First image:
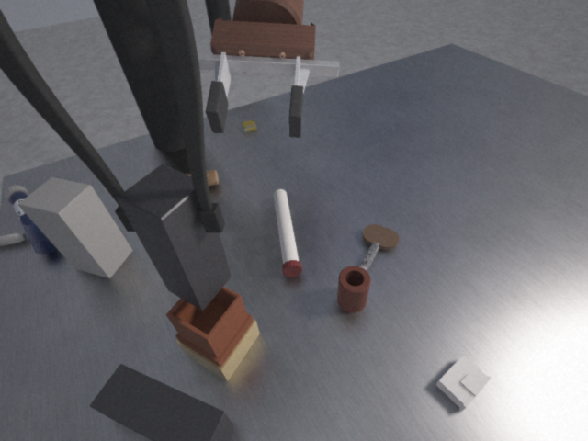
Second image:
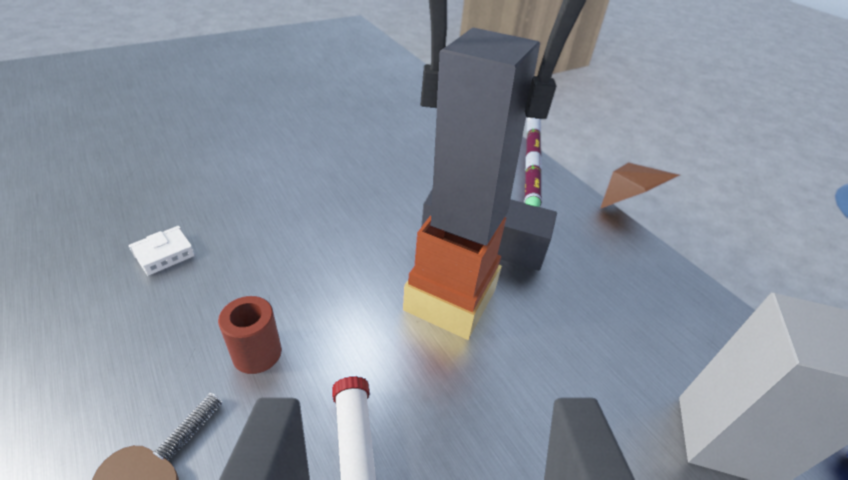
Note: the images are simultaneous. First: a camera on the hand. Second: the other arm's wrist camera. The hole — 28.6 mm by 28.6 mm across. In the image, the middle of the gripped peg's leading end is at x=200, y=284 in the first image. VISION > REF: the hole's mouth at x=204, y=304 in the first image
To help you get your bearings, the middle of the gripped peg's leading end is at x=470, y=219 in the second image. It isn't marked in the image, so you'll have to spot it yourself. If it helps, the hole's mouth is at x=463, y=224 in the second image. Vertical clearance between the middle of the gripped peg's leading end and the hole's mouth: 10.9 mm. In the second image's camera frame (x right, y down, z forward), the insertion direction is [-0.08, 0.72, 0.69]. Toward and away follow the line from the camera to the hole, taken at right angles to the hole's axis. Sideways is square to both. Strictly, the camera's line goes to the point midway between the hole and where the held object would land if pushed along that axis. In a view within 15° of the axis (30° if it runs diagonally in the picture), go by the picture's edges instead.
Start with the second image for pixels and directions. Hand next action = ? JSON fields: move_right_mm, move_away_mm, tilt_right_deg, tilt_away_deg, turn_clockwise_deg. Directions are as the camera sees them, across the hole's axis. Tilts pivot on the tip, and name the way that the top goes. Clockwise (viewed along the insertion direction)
{"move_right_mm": -2.9, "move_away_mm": 7.9, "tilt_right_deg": 2, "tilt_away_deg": -1, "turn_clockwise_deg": -1}

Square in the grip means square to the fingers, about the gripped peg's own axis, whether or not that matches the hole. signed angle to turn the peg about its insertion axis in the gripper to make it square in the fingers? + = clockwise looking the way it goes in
-26°

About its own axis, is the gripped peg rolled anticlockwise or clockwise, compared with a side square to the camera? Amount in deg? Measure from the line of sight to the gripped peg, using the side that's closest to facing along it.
Clockwise, 19°

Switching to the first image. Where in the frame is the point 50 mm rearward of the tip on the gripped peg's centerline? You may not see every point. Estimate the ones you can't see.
x=179, y=232

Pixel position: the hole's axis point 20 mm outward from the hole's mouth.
x=195, y=287

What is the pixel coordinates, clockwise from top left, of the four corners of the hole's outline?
x=201, y=279, x=235, y=296, x=206, y=333, x=171, y=313

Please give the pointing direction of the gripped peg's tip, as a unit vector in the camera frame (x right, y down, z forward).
[0.00, 0.66, 0.75]

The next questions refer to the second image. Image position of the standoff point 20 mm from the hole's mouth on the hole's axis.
x=468, y=192

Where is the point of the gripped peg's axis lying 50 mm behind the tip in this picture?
x=482, y=122

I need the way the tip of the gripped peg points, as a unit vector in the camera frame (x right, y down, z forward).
[-0.04, 0.74, 0.67]

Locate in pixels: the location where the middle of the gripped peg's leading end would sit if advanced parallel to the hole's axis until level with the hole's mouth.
x=467, y=236

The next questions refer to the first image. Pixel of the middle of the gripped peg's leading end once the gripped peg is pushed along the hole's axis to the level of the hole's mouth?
x=204, y=293

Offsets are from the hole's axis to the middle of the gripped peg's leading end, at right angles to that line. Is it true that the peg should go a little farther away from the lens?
No

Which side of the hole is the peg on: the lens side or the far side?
the far side
